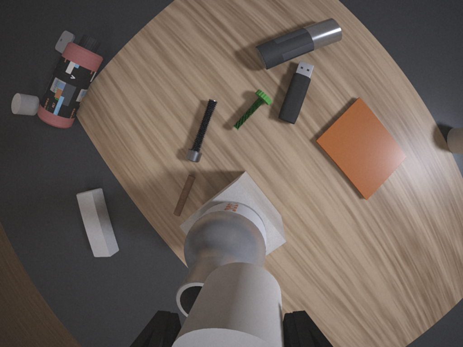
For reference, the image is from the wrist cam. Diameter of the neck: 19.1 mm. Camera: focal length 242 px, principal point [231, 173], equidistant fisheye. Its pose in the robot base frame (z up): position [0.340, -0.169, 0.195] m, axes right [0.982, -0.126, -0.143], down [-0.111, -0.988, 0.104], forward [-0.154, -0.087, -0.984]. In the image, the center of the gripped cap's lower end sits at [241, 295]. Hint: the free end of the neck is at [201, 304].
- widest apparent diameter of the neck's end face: 55 px
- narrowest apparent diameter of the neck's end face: 40 px
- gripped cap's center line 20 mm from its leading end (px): [232, 337]
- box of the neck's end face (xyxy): [175, 281, 229, 324]
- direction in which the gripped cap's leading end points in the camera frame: [0.14, -0.09, 0.99]
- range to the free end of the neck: 8.7 cm
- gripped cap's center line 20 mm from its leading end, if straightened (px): [232, 338]
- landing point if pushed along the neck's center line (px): [242, 293]
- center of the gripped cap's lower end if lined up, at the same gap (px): [200, 306]
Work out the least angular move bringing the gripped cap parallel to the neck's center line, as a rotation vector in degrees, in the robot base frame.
[1, 0, 0]
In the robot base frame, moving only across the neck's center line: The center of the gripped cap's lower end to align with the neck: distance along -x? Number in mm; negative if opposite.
14.4
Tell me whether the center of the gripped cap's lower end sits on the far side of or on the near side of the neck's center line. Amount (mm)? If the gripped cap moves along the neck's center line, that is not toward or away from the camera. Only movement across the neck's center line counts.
near side, 9.7 mm
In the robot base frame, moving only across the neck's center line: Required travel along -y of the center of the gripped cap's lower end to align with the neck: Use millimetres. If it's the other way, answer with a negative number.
4.6
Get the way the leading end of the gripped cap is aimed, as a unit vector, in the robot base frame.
[0.00, -0.02, -1.00]
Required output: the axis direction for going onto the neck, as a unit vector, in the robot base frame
[0.00, 0.00, -1.00]
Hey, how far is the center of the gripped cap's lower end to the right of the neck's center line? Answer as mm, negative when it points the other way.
11.6
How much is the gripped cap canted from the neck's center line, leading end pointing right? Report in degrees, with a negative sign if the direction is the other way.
0
